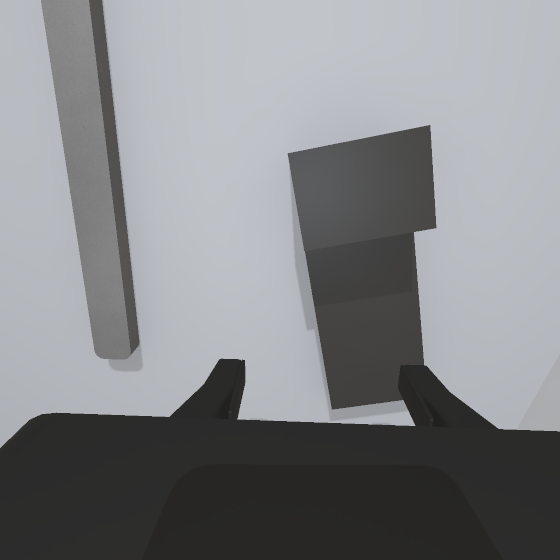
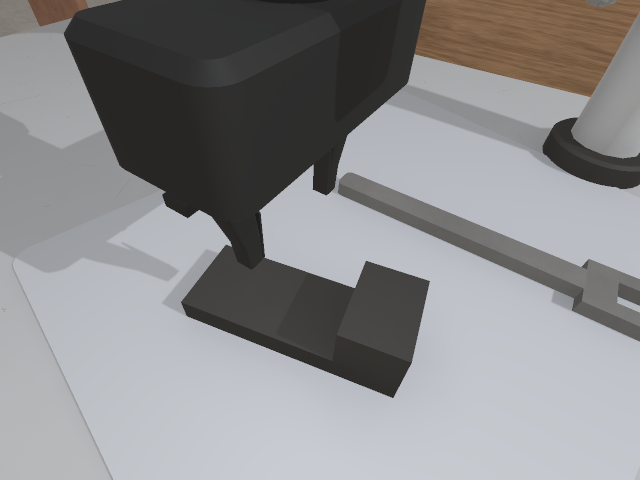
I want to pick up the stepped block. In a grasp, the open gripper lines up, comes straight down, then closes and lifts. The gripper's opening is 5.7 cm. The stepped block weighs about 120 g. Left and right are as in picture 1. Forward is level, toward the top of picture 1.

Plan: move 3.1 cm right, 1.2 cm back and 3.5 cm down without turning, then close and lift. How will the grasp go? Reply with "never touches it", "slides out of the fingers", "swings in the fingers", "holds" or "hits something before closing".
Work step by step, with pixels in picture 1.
Open fingertips: (321, 355) and (443, 358)
Their height above the table: 1.9 cm
Way in: clear.
Between the pads: nothing. They close 0.4 cm short of it.
Answer: never touches it

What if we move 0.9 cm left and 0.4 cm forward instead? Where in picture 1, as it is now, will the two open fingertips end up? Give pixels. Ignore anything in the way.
(220, 360) and (375, 365)
